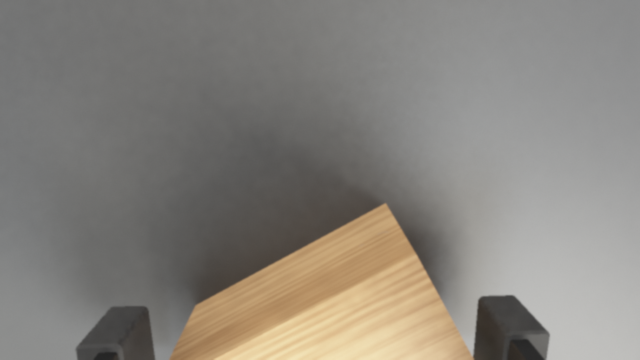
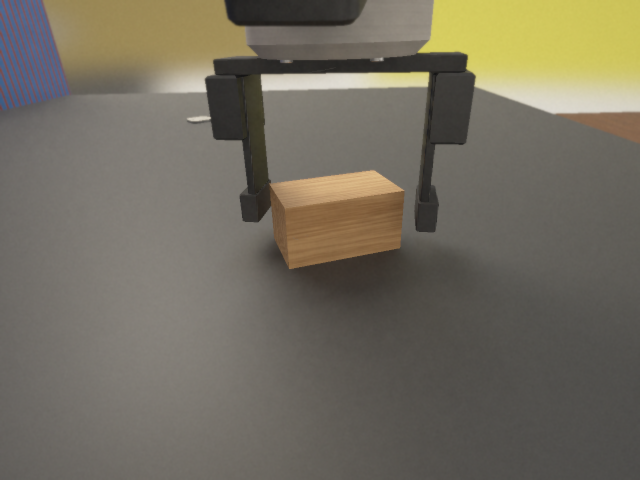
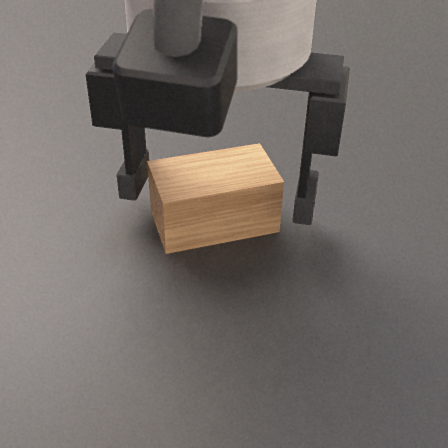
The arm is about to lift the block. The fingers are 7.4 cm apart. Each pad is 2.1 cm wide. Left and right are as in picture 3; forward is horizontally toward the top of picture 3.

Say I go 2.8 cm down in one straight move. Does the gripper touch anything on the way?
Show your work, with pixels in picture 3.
Path of the gripper's tip: [218, 196] to [217, 241]
Height above the table: 1.4 cm to -1.5 cm
After 1.5 cm, a finger hits the table at [138, 222].
Answer: Yes.
